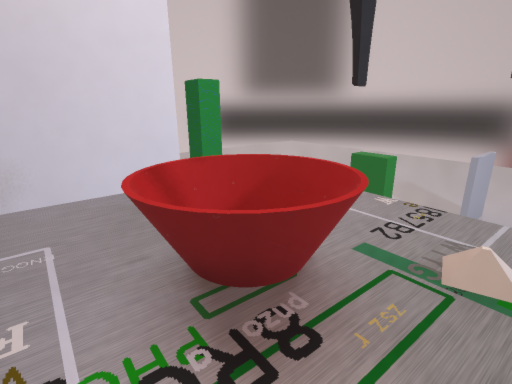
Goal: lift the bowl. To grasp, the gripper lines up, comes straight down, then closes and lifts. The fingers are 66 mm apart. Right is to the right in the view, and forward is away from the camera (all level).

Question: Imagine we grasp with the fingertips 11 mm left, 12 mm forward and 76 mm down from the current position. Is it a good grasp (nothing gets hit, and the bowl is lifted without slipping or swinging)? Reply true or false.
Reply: false
